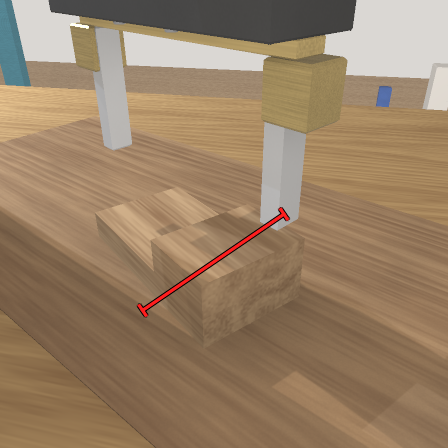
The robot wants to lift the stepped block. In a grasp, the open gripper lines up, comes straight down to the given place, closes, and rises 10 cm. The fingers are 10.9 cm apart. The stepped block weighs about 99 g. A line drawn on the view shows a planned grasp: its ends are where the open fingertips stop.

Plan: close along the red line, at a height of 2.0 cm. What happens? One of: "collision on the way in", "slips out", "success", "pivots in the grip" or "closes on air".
success
